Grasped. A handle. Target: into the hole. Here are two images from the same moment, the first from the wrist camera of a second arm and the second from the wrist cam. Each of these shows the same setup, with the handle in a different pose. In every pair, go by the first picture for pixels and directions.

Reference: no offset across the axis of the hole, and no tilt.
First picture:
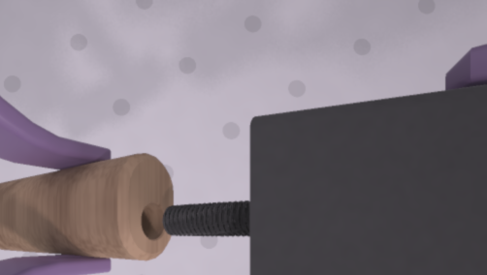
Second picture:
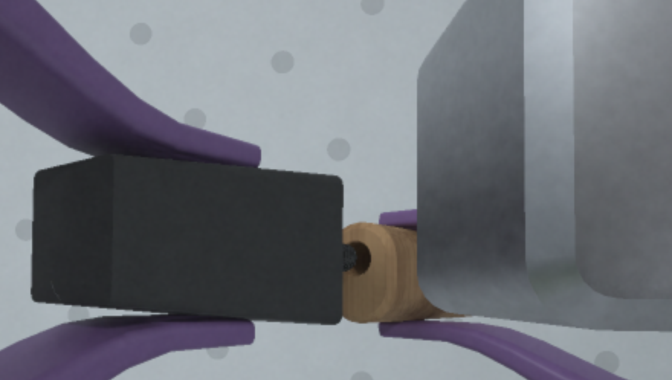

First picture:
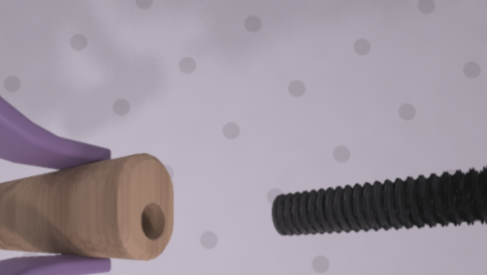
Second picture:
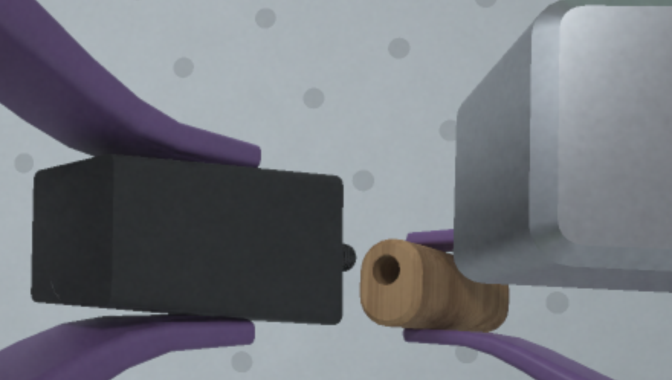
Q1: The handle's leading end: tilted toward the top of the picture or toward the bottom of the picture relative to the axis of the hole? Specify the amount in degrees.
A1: down, 4°
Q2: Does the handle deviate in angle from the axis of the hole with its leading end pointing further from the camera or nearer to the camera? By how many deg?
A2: further, 1°
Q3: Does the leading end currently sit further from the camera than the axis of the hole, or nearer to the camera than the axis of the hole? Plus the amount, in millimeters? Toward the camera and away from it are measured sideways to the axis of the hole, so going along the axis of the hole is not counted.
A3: nearer, 4.8 mm
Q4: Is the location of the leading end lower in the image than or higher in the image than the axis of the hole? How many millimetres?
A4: higher, 0.3 mm

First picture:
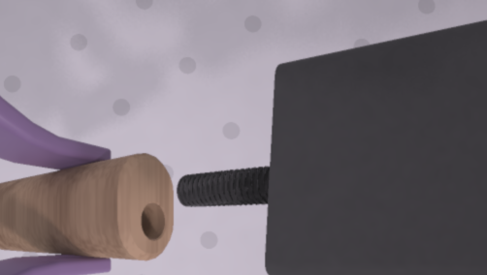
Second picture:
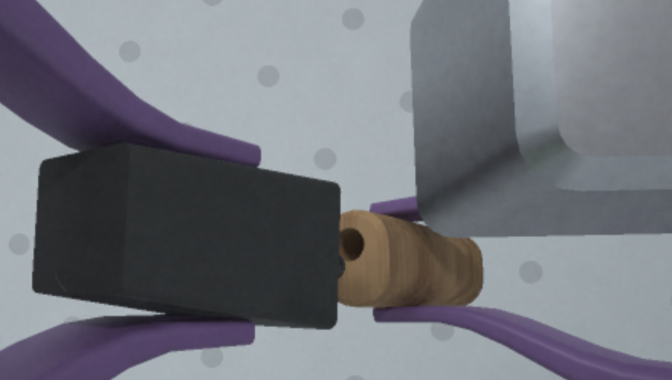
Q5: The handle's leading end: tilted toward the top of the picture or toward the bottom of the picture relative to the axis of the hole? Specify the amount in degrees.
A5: up, 1°
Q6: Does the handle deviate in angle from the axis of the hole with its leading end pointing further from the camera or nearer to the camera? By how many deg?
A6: further, 3°
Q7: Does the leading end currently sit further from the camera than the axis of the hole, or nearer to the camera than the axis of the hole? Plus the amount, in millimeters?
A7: nearer, 0.3 mm
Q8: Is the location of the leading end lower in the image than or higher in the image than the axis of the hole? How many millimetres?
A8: higher, 5.4 mm

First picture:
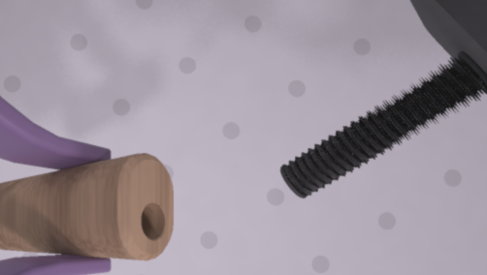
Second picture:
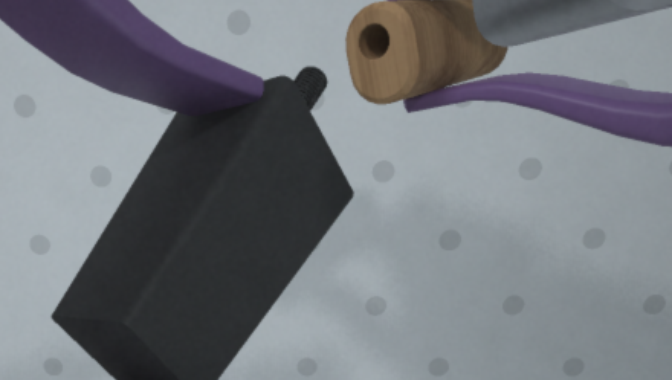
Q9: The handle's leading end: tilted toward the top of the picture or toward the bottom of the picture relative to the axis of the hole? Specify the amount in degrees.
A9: down, 28°
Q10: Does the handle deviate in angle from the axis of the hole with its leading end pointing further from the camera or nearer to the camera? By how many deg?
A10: nearer, 4°
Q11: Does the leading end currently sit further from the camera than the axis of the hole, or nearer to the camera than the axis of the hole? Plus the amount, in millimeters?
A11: further, 0.7 mm
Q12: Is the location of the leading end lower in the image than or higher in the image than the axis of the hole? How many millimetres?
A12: higher, 5.1 mm

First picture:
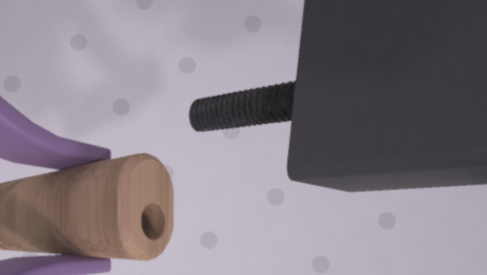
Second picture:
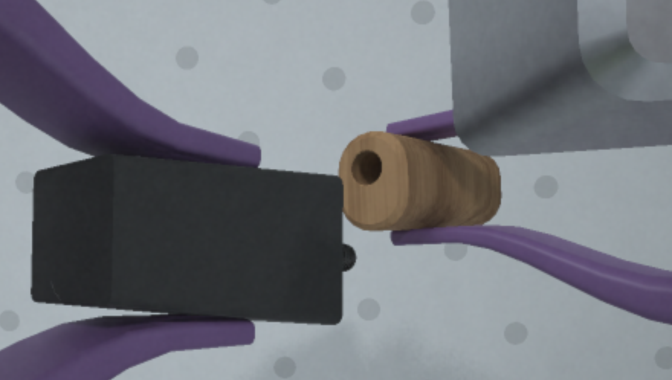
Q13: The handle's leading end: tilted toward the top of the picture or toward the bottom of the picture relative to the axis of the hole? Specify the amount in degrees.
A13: up, 6°
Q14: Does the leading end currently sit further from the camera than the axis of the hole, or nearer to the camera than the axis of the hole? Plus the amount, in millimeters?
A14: further, 4.4 mm
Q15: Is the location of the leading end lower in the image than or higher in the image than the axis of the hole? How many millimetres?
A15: higher, 18.5 mm
